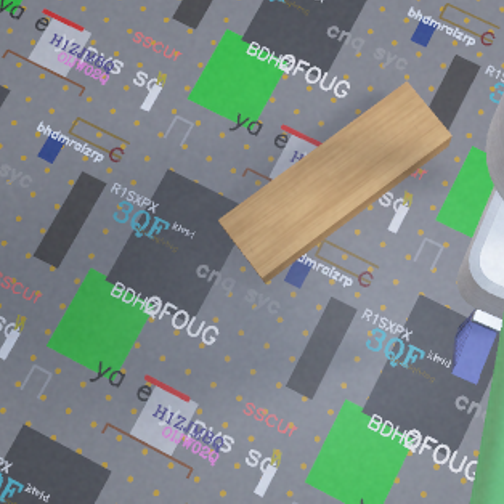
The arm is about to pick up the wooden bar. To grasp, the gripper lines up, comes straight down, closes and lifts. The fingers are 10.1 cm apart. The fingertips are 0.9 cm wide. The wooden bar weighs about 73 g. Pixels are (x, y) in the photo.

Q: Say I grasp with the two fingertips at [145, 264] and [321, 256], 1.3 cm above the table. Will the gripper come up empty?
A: Yes.
